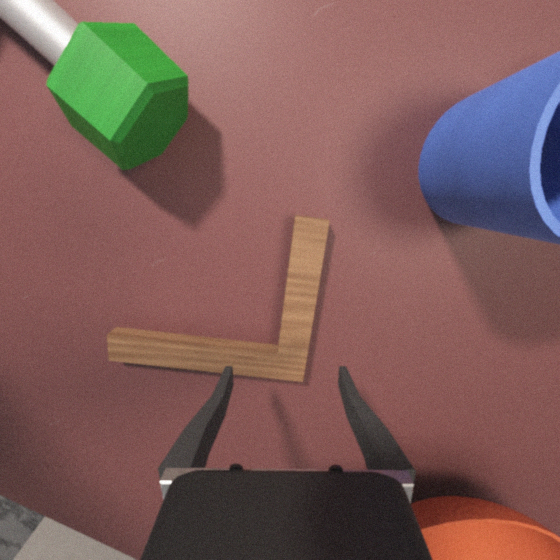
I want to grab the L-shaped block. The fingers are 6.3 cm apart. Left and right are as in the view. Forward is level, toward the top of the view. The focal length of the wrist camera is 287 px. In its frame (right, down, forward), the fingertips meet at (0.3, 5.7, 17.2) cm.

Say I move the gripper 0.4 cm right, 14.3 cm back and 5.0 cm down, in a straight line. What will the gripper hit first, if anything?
Nothing

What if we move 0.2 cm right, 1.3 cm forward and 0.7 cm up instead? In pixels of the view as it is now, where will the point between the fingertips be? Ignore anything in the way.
(288, 363)

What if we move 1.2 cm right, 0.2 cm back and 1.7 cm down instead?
(303, 362)

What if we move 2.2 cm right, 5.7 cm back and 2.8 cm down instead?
(314, 417)

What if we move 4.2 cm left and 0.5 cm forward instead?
(215, 367)
